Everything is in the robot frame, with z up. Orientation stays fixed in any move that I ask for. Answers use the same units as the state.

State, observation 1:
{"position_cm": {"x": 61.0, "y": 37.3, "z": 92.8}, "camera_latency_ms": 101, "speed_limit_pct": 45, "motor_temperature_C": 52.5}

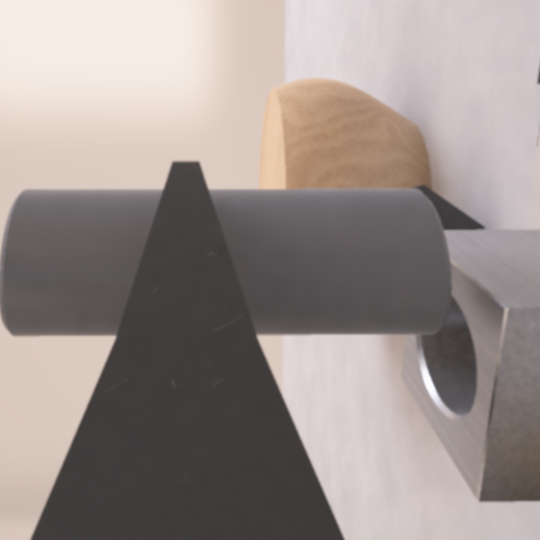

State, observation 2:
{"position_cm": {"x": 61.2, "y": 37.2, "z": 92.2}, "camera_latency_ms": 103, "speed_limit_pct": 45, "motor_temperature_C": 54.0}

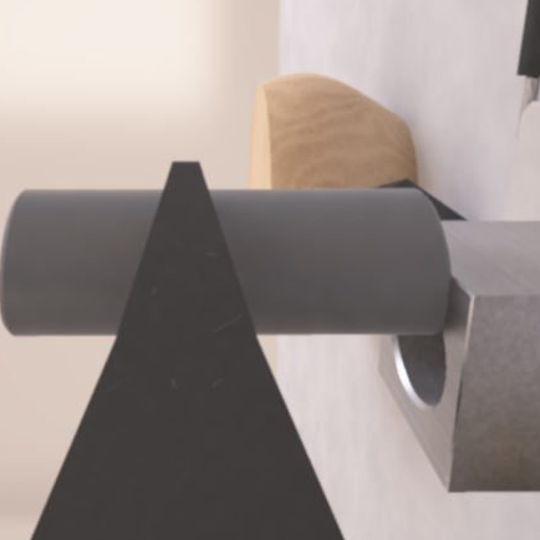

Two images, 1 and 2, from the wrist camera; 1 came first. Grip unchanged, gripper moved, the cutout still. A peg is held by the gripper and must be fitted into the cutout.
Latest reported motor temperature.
54.0 C

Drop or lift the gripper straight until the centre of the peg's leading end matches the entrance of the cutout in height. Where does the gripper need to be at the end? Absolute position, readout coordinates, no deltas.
{"x": 61.2, "y": 37.2, "z": 92.2}
